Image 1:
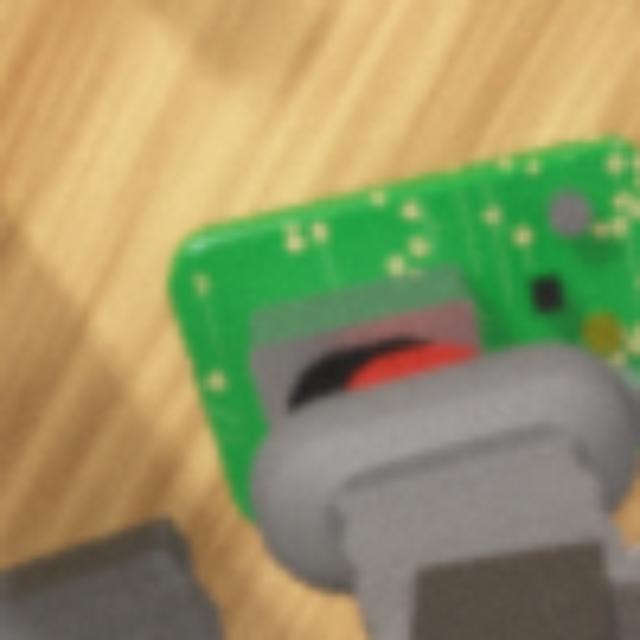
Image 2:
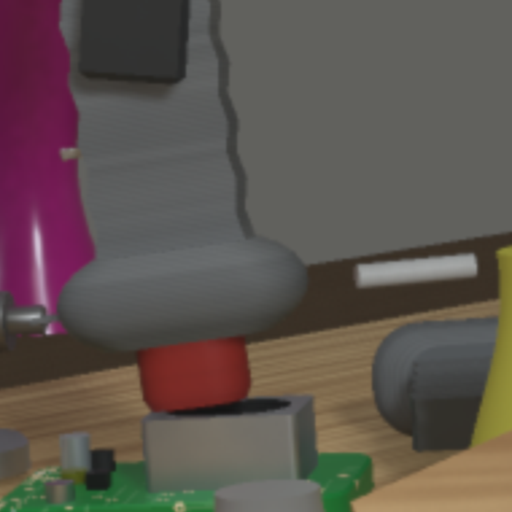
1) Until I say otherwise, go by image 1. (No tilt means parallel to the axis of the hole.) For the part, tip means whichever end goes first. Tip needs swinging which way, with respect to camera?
Away from the camera.

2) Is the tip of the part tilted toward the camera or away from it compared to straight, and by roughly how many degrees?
Toward the camera, 2.4°

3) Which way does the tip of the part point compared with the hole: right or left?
Left

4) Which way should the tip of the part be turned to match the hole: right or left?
Right

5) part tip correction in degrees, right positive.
5.1

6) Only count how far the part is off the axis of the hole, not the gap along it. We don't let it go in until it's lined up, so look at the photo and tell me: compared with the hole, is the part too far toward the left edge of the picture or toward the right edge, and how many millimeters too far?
Toward the right edge, 4.5 mm
